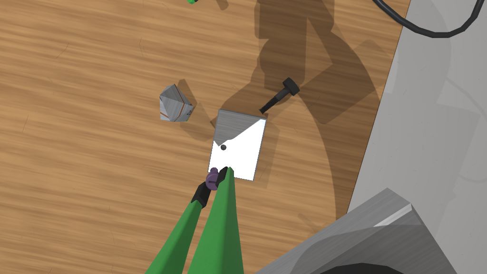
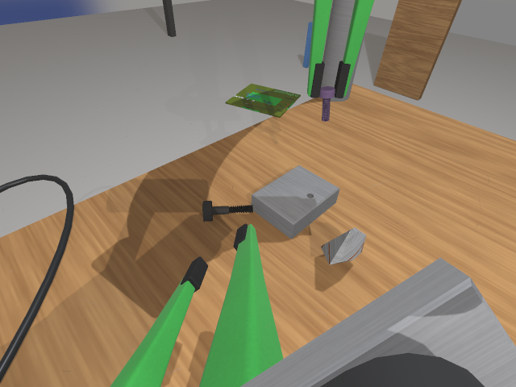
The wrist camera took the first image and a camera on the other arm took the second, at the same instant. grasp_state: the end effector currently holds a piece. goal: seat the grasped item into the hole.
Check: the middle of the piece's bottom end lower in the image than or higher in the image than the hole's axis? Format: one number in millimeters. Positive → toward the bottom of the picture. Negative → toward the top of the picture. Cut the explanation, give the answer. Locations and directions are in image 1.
1.1

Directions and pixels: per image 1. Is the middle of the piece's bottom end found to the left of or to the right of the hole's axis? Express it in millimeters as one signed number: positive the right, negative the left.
0.7

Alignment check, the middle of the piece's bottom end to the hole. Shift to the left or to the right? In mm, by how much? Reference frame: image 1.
left, 0.7 mm
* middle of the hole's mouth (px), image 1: (223, 147)
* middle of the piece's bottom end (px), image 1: (214, 170)
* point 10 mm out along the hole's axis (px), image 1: (222, 149)
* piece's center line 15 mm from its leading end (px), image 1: (214, 177)
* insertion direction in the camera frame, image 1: [0.02, -0.17, 0.99]
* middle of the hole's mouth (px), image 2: (310, 195)
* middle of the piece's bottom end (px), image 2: (325, 120)
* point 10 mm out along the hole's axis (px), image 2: (311, 187)
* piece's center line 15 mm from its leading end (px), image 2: (326, 101)
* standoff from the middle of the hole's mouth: 78.1 mm
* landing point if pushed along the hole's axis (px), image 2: (310, 194)
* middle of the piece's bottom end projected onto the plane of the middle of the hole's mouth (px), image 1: (224, 148)
